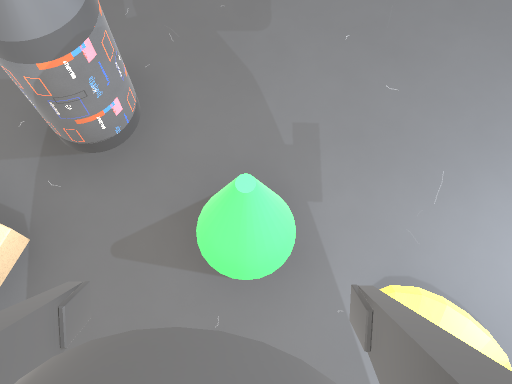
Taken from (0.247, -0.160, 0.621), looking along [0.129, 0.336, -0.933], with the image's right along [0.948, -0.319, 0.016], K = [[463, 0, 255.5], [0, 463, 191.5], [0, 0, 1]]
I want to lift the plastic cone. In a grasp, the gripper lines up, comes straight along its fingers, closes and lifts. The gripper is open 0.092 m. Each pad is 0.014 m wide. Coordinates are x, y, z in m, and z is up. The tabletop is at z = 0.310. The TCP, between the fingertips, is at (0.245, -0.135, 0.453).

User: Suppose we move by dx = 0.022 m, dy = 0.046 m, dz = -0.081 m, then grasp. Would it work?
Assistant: No.

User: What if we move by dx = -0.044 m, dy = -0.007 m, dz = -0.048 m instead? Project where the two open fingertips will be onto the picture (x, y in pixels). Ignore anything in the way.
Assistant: (28, 362) and (240, 364)
